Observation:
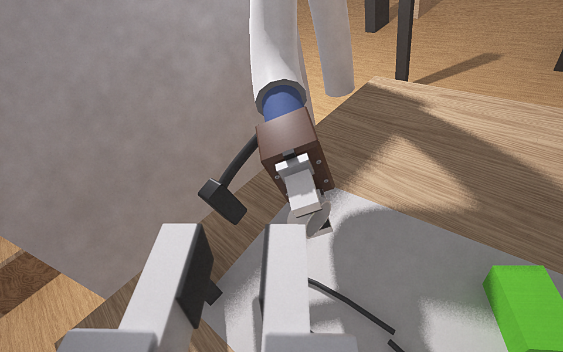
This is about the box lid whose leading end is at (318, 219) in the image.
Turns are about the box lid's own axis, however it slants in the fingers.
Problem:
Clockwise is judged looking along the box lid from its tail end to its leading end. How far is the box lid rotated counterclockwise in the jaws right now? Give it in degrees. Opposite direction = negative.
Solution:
18

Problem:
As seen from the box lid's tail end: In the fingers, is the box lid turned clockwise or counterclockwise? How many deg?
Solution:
Counterclockwise, 18°
